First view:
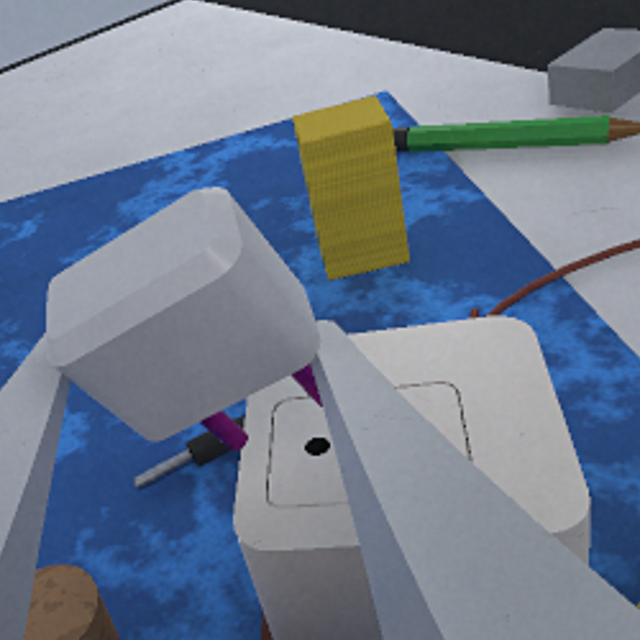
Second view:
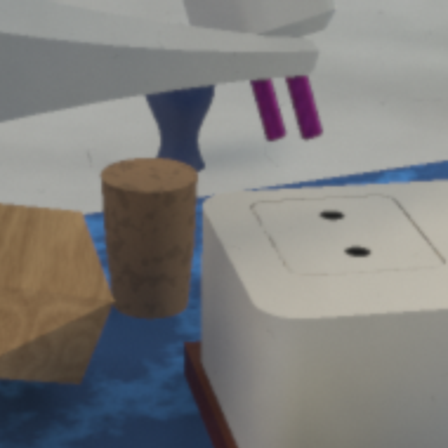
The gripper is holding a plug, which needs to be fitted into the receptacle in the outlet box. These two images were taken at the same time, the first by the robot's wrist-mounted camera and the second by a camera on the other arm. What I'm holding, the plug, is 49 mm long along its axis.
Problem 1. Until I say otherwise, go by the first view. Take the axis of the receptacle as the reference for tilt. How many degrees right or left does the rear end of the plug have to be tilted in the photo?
19° right.
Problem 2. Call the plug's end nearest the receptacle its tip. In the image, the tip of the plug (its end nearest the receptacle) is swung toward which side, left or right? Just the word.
right
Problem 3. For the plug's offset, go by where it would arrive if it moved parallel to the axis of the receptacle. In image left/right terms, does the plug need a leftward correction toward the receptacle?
No
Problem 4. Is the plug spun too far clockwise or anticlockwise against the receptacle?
anticlockwise
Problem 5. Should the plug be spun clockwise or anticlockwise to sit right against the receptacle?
clockwise
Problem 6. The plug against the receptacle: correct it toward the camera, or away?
away
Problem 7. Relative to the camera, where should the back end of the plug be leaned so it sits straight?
Away from the camera
